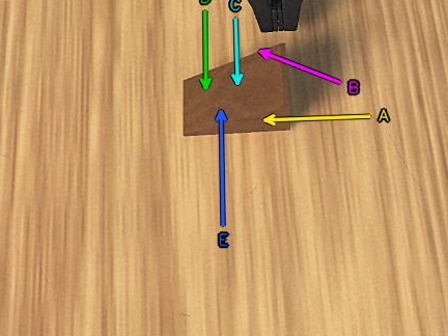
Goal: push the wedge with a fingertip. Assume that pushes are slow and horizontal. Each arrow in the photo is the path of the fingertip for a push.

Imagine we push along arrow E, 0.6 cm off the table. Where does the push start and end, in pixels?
From (223, 225) to (221, 111)

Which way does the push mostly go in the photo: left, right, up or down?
up

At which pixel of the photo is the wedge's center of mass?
(248, 96)

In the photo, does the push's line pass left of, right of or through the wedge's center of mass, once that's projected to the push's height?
Left of it

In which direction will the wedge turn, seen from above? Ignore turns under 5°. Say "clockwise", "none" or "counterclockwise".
clockwise
